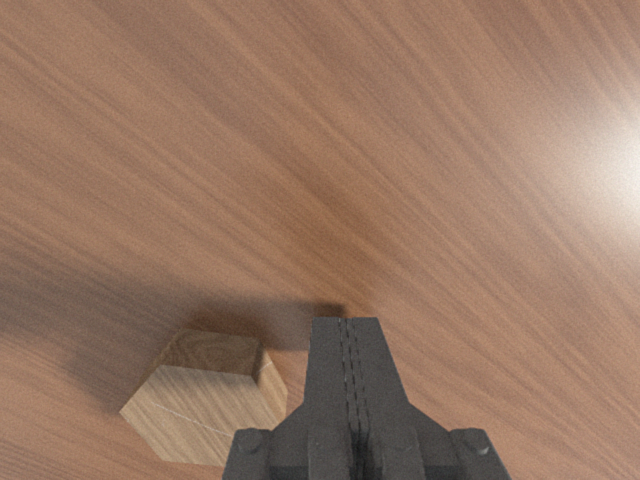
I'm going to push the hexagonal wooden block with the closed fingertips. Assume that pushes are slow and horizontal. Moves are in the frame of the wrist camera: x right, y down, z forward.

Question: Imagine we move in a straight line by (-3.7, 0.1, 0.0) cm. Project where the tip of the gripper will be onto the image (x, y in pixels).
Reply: (232, 345)

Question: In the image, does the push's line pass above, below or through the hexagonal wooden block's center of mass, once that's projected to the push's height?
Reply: Above it

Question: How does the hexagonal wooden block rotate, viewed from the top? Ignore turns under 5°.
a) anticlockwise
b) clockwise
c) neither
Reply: a

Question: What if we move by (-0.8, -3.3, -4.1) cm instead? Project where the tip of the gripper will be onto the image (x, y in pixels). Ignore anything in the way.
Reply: (319, 241)
